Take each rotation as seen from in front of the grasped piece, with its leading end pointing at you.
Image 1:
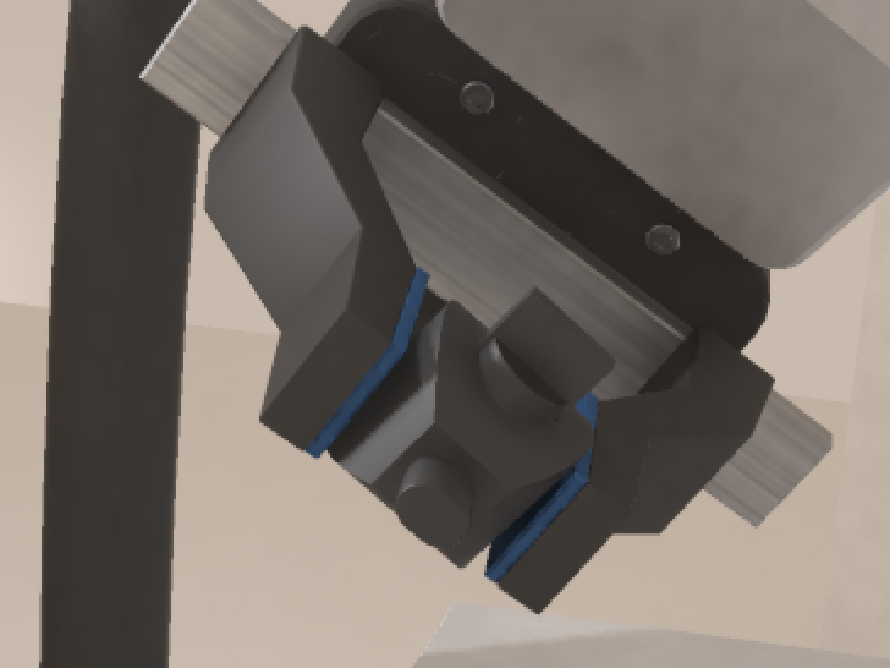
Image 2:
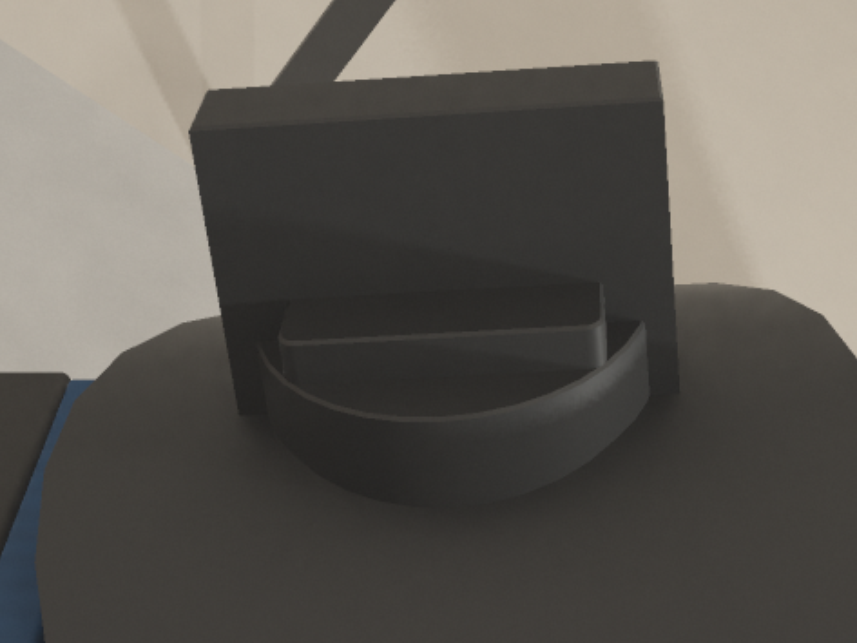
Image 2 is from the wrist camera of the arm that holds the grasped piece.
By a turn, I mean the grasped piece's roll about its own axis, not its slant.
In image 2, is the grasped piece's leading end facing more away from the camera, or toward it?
away
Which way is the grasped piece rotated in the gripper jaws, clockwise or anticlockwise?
clockwise
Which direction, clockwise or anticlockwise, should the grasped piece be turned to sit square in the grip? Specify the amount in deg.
anticlockwise, 5°
